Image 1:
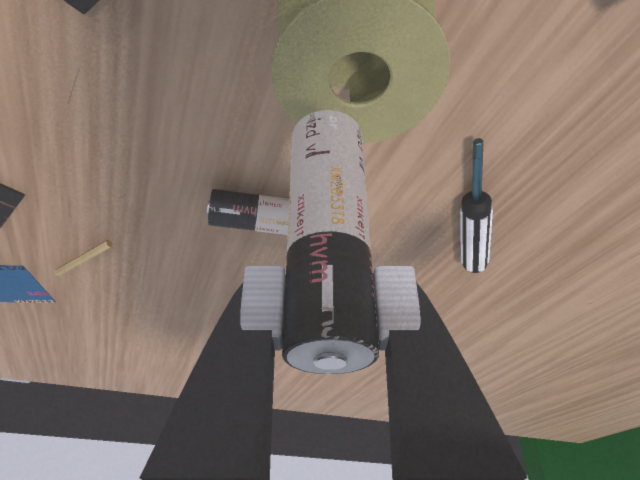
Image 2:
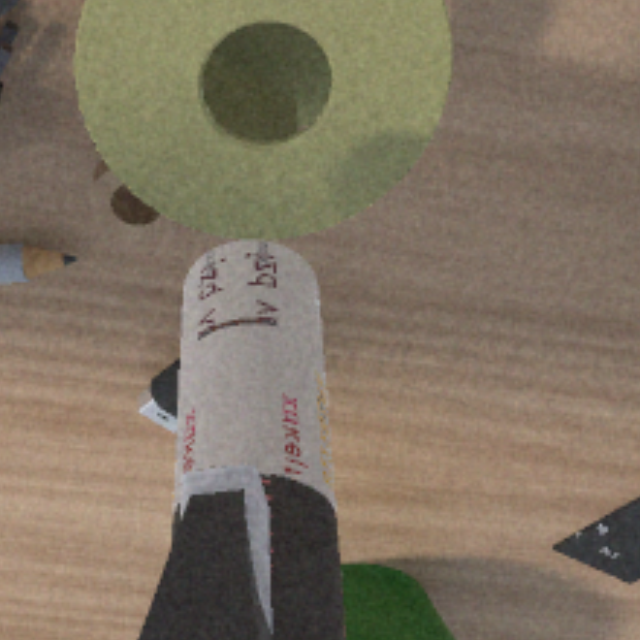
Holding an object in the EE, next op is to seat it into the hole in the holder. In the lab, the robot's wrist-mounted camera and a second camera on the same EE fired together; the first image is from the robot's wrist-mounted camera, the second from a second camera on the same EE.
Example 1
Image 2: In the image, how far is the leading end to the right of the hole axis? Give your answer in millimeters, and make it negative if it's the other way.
-3.6
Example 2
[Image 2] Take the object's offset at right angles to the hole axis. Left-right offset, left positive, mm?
3.6 mm
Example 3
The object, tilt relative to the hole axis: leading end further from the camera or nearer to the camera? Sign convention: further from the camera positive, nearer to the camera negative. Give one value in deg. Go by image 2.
0
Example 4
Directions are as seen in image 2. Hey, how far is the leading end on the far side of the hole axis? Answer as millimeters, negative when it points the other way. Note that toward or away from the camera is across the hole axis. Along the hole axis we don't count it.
12.8
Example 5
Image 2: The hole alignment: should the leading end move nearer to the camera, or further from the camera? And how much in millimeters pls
12.8 mm nearer
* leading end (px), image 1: (327, 137)
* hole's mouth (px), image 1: (359, 81)
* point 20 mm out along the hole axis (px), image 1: (362, 118)
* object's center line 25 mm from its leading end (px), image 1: (328, 199)
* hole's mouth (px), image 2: (267, 89)
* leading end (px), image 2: (250, 292)
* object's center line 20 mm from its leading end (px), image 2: (252, 387)
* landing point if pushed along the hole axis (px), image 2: (248, 157)
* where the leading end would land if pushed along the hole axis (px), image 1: (326, 67)
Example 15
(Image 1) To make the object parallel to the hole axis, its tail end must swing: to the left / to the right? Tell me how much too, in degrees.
0°
